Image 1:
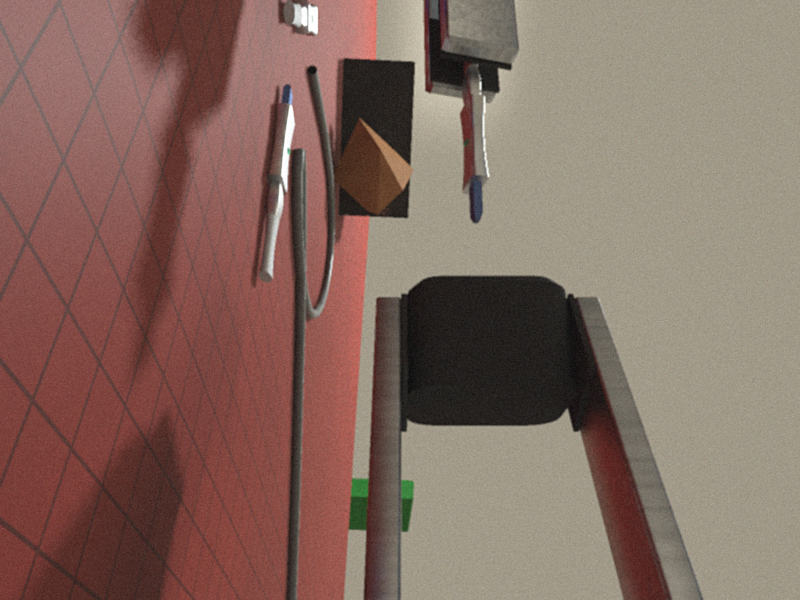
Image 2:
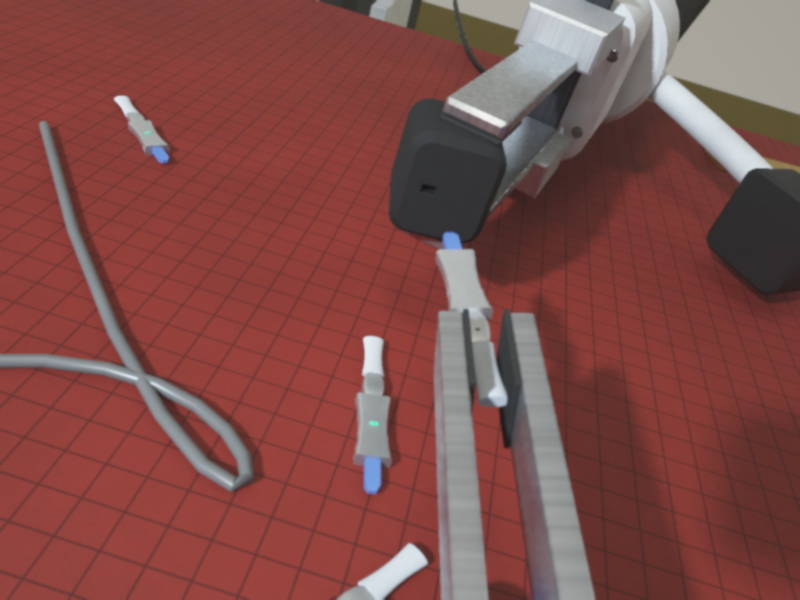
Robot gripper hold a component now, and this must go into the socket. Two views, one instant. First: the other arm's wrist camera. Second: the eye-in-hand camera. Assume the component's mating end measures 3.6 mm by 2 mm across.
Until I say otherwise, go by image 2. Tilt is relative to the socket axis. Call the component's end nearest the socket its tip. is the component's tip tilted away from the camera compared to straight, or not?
no
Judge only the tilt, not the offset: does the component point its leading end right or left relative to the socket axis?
Left
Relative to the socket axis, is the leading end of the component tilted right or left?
Left
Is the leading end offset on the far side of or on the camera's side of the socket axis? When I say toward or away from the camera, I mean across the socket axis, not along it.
Far side
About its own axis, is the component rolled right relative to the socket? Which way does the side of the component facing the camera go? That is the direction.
No
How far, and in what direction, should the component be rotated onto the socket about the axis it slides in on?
11 degrees clockwise
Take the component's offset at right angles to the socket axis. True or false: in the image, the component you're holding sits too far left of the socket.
False
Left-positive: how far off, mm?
-4.6 mm
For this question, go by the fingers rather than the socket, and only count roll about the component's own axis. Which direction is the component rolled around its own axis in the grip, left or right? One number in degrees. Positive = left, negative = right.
-3
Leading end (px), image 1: (476, 221)
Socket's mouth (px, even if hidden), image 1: (479, 310)
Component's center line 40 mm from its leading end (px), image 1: (470, 72)
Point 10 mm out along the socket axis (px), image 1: (477, 269)
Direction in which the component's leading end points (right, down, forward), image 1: [0.00, 0.95, -0.32]
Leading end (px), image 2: (449, 234)
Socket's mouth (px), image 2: (428, 189)
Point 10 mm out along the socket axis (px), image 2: (429, 209)
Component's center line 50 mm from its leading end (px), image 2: (488, 381)
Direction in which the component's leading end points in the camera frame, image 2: [-0.10, -0.64, 0.76]
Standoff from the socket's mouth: 19.6 mm
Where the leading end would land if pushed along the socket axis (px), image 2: (446, 194)
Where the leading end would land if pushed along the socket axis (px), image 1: (481, 300)
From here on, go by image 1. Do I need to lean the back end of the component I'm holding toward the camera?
No.
